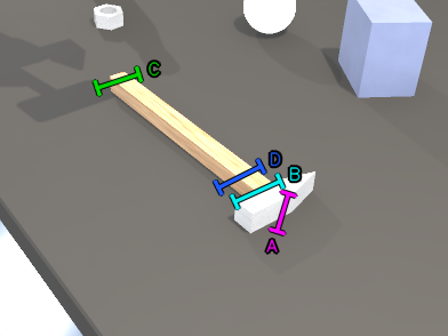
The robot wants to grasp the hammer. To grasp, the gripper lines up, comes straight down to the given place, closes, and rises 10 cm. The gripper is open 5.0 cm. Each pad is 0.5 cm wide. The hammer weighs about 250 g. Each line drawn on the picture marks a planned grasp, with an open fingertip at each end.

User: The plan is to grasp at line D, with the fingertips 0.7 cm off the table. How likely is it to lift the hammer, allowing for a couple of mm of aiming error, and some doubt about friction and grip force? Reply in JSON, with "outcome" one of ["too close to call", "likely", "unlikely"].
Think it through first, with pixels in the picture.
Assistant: Open fingertips: (218, 187) and (261, 166)
Way in: clear.
The fingers overlap it by 0.9 cm from their tips.
Width at the pads: 1.8 cm
Once gripped, the pads press on it head-on.
Weight: about 250 g
Center of mass: (257, 189), 2.4 cm horizontally from the middle of where it's gripped
The pads can hold that.
Answer: {"outcome": "likely"}
